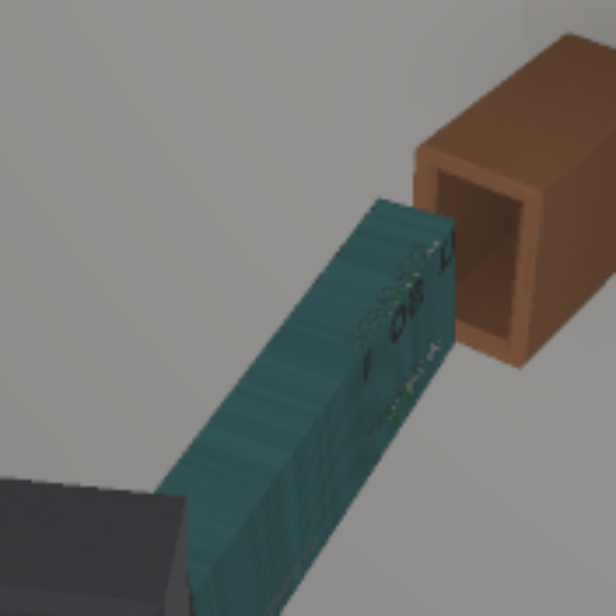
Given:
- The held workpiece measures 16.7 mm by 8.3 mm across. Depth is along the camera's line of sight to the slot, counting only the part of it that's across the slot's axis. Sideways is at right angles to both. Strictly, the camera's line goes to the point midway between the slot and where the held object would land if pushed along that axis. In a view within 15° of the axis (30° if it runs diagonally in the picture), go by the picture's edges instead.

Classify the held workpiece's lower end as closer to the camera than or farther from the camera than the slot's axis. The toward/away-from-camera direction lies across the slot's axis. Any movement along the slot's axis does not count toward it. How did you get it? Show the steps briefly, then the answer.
Leading end at (421,267), slot at (469,260)
Gap along the axis ≈ 13.2 mm
Pushed straight in, it lands at (488,209)
Its miss has a component of 49.0 px closer to the camera
Scale that way ≈ 6.61 px/mm
Offset = 49.0 / 6.61 = 7.4 mm
=> closer
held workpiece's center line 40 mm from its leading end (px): (228,543)
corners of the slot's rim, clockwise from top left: (433,173), (516,206), (503,345), (425,311)
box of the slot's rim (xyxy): [425, 173, 516, 345]
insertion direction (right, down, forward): [0.53, -0.42, 0.74]
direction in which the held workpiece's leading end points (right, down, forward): [0.40, -0.54, 0.74]
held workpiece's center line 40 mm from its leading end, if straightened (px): (164,486)
